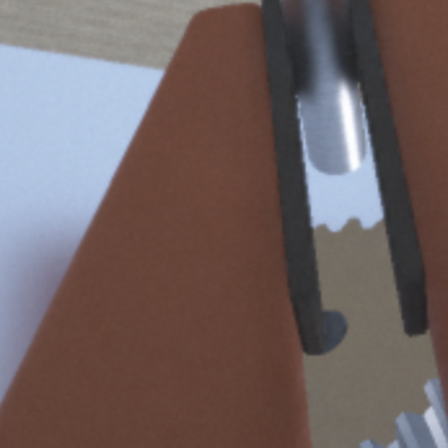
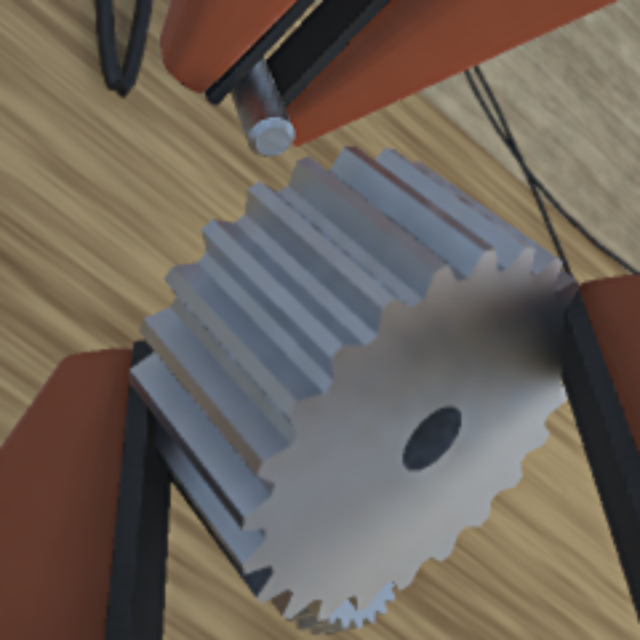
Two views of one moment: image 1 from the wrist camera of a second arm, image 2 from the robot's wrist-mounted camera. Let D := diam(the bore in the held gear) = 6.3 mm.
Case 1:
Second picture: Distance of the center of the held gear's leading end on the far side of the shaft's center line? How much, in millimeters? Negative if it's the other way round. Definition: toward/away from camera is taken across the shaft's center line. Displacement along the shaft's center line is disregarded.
-4
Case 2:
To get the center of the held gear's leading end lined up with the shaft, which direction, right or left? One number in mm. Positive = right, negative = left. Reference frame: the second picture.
+3
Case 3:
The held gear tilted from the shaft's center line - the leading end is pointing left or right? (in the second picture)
left
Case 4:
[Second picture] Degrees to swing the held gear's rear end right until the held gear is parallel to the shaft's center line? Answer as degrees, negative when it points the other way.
-20
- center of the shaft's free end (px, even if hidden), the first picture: (338, 154)
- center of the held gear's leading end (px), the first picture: (322, 332)
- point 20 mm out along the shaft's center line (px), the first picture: (354, 265)
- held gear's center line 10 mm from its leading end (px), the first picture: (350, 390)
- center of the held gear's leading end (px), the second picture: (309, 318)
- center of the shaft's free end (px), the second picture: (272, 141)
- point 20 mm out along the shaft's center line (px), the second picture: (313, 249)
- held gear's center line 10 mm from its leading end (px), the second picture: (373, 381)
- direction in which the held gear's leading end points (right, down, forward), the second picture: [-0.63, -0.43, 0.65]
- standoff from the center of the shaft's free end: 33 mm
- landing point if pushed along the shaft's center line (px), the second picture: (241, 123)
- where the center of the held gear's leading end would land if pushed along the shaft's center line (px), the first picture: (289, 163)
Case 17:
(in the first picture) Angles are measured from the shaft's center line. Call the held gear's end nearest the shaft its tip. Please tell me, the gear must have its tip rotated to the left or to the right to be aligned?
To the right.
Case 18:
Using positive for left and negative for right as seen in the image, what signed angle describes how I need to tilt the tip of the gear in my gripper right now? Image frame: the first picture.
-12°
